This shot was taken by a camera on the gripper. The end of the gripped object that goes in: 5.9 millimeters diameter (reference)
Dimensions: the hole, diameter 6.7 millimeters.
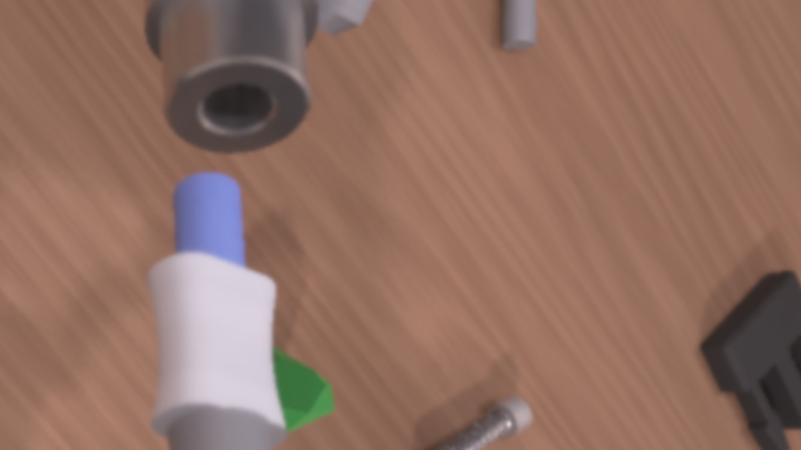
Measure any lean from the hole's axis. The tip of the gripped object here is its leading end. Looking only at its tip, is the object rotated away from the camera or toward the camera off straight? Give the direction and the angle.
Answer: Toward the camera, 2°
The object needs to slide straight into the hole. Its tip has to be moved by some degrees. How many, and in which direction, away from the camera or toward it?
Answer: 2 degrees, away from the camera.
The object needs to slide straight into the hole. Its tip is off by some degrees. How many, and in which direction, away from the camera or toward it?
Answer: 2 degrees, toward the camera.
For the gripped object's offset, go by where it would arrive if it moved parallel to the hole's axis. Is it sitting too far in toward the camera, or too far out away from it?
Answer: Too far in toward the camera
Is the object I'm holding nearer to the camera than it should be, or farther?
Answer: It's nearer than it should be.
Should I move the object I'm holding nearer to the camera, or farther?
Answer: I should move it farther.
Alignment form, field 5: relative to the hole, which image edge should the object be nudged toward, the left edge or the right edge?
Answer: Right edge
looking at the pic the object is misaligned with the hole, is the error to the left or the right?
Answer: to the left
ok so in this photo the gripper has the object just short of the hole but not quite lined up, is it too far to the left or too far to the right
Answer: too far to the left
